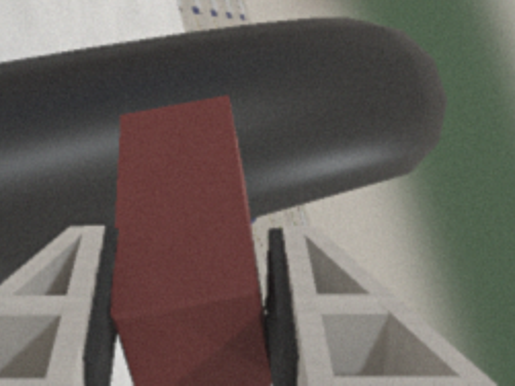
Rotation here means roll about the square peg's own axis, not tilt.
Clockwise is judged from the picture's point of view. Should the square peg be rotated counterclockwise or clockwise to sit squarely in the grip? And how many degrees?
clockwise, 10.1 degrees
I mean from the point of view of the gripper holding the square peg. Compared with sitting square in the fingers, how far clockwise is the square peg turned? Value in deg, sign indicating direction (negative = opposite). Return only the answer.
-10.1
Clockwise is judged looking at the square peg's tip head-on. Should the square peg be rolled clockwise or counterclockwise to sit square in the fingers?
counterclockwise
